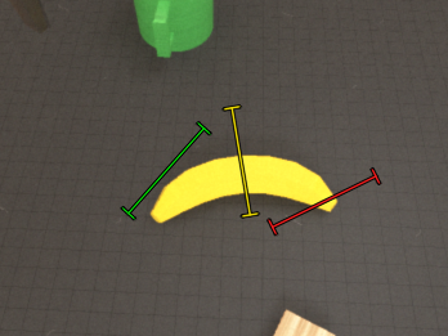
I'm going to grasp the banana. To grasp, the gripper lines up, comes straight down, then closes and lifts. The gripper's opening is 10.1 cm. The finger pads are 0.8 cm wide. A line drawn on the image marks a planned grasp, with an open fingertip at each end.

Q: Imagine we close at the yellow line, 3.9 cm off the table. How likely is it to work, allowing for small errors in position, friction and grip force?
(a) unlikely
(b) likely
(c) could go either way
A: a
